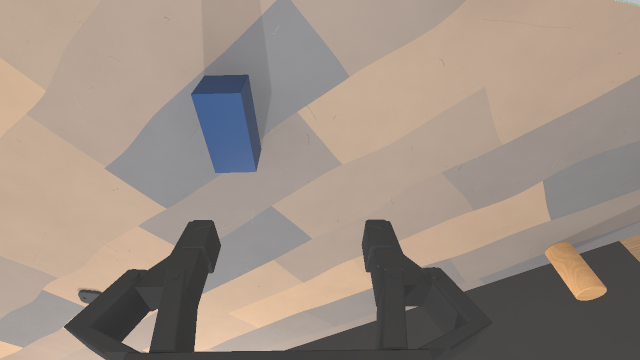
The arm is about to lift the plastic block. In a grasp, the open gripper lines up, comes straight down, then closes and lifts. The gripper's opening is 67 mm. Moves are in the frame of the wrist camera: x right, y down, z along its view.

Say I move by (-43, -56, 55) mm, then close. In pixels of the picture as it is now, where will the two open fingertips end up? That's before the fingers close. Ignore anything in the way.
(180, 131) and (284, 131)

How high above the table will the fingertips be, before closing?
22 mm

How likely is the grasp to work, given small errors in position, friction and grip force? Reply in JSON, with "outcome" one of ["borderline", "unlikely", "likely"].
{"outcome": "likely"}

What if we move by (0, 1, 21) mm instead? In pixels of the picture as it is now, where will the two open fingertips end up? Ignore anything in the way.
(231, 228) and (357, 228)

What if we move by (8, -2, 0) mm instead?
(234, 229) and (379, 229)

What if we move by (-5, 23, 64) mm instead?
(242, 251) and (342, 251)

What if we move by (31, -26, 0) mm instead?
(285, 175) and (430, 175)

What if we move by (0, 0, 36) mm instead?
(238, 222) and (354, 222)

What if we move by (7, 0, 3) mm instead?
(234, 232) and (377, 231)

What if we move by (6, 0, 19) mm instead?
(242, 226) and (370, 226)
